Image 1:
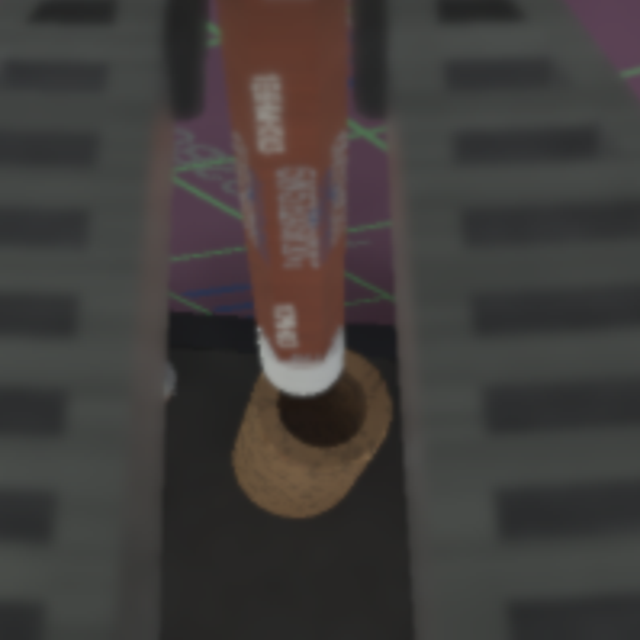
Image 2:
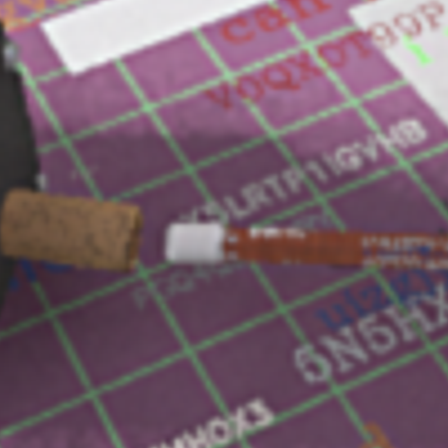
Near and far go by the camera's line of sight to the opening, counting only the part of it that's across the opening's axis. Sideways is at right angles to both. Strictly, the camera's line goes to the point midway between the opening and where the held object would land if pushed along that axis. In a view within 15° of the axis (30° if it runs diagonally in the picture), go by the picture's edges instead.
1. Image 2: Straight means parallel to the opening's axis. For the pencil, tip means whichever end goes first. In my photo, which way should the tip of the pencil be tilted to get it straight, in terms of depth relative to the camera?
Away from the camera
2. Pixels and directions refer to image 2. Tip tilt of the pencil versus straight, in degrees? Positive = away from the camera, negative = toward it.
-4°
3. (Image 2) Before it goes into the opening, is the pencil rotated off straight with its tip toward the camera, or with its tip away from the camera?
It's rotated with its tip toward the camera.
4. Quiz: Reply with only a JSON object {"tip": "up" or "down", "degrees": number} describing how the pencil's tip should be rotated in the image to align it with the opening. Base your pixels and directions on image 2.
{"tip": "up", "degrees": 6}
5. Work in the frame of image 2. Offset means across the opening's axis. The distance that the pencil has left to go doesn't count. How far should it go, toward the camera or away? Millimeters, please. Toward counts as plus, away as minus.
+5 mm
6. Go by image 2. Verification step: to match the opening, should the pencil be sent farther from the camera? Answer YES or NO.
NO
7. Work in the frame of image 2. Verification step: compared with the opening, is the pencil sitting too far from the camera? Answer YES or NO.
YES
